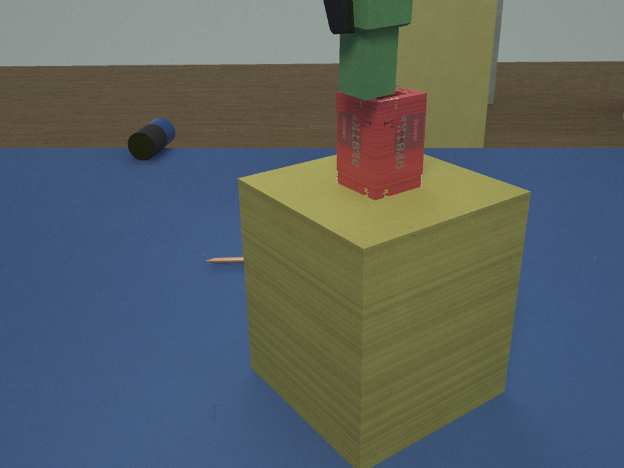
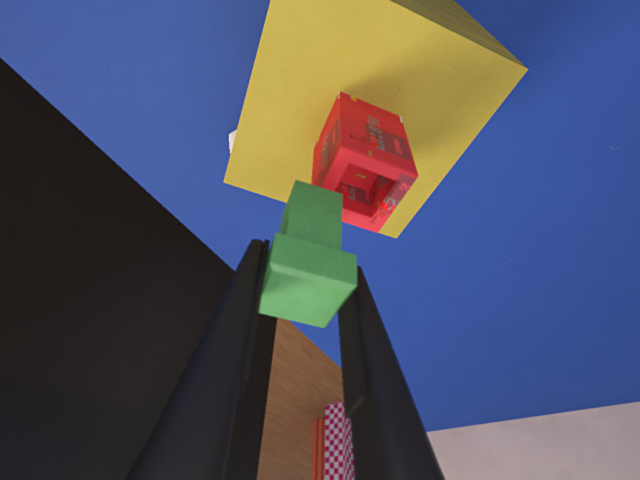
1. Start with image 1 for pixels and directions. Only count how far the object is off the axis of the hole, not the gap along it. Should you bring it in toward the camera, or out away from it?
Out away from it
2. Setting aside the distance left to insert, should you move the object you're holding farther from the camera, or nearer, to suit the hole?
Farther
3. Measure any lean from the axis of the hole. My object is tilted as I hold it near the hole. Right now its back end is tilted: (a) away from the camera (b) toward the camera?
b
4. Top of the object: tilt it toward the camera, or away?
Away
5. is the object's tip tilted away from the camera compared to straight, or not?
yes
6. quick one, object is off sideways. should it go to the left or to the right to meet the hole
to the right
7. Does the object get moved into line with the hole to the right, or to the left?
right
